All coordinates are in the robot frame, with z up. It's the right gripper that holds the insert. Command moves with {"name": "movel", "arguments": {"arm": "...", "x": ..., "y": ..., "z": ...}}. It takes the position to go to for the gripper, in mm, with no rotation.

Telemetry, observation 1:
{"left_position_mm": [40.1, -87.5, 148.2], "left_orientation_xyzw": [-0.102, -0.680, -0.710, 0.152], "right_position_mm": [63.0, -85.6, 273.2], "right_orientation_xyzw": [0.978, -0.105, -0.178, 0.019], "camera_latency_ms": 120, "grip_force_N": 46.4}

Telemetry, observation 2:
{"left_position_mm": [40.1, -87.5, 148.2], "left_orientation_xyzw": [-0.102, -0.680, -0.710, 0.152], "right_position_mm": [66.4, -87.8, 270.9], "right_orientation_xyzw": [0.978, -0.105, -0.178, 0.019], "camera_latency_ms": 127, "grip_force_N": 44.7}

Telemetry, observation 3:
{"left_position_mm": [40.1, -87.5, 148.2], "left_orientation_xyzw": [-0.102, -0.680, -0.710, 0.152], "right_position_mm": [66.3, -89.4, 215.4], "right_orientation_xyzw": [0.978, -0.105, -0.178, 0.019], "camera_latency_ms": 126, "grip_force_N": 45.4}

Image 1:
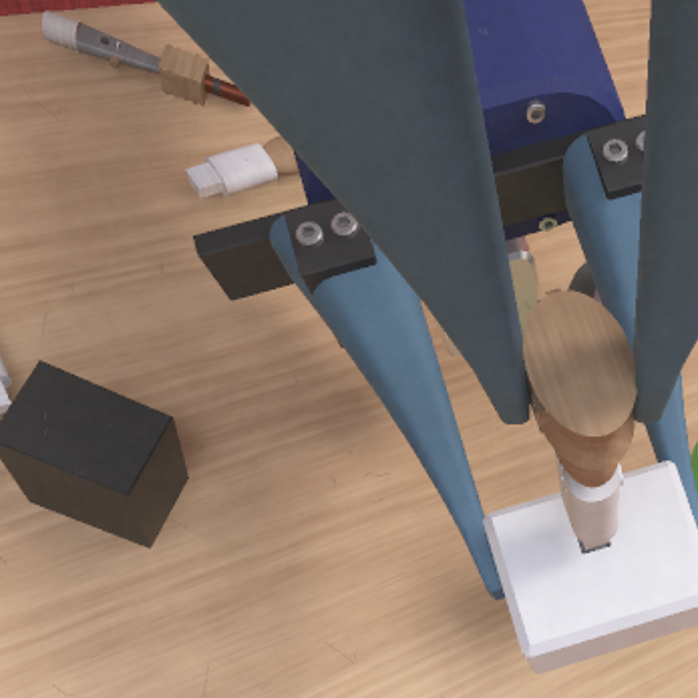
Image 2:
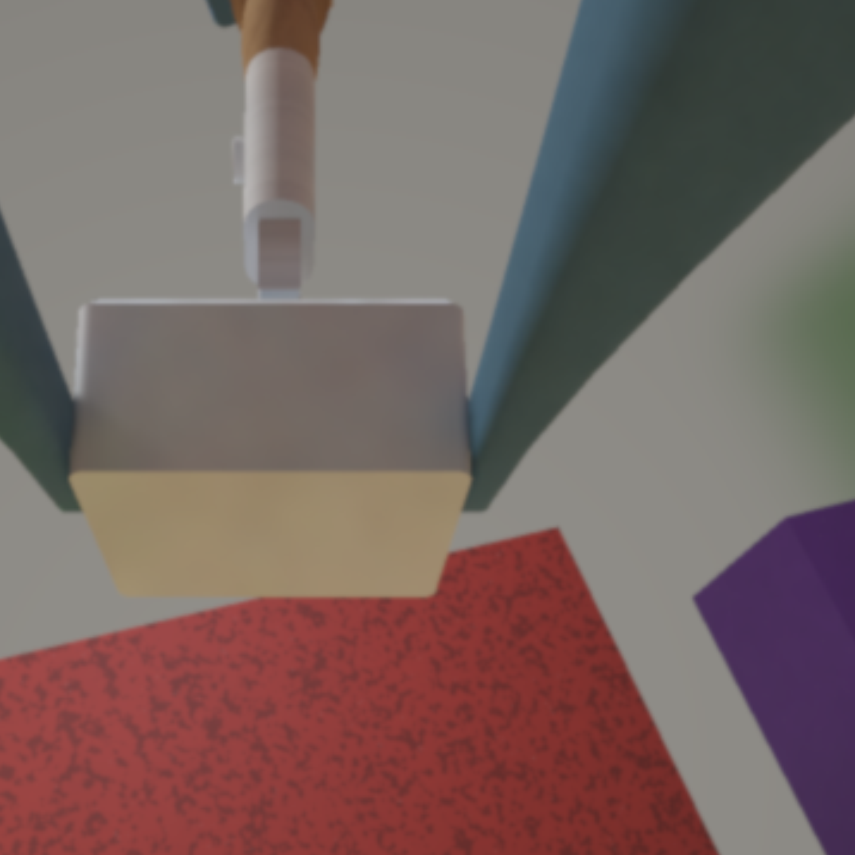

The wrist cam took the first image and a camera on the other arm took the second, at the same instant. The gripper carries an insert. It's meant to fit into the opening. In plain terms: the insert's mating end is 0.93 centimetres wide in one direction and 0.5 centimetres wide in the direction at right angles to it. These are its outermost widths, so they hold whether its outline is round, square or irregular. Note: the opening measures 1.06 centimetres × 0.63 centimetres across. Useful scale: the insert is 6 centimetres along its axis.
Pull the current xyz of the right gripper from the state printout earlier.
[66.3, -89.4, 215.4]
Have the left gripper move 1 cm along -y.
{"name": "movel", "arguments": {"arm": "left", "x": 40.1, "y": -97.5, "z": 148.2}}
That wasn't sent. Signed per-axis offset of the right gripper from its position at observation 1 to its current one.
[3.3, -3.8, -57.8]
